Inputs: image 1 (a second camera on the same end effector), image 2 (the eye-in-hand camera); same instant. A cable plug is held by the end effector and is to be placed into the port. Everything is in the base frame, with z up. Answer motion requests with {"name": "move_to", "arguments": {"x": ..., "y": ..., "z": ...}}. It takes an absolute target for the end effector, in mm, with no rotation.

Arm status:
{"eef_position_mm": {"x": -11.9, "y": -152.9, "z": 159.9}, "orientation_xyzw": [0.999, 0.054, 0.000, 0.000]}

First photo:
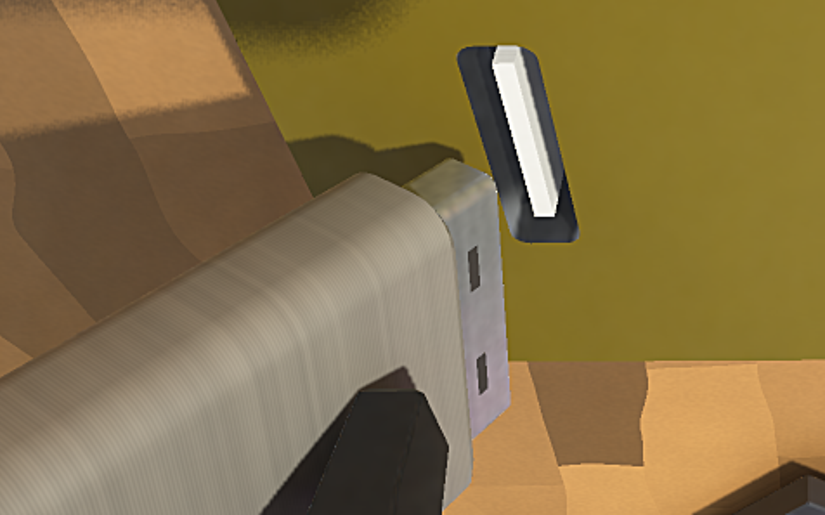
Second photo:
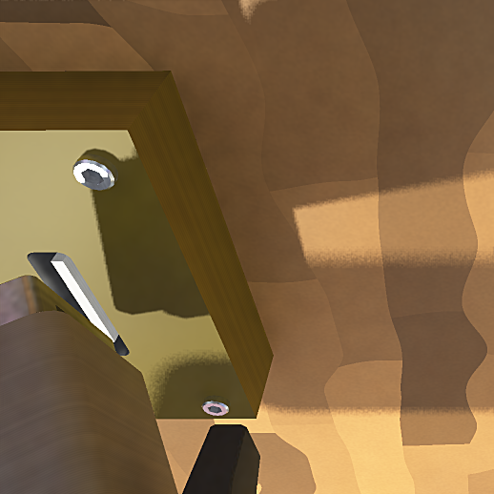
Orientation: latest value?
[0.999, 0.054, 0.000, 0.000]
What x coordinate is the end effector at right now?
-11.9
